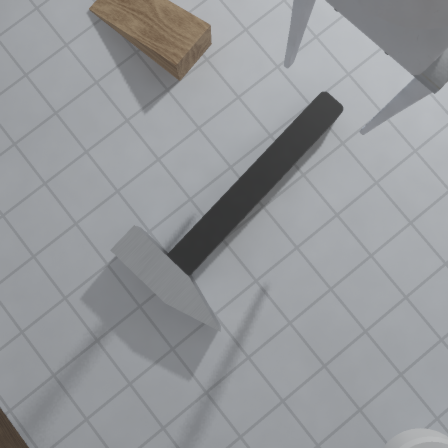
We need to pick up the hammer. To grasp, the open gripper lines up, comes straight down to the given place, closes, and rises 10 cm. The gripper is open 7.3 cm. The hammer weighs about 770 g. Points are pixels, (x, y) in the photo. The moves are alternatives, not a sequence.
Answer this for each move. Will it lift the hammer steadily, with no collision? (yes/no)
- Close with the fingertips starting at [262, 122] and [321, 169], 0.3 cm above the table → no
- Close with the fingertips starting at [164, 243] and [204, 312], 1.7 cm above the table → no
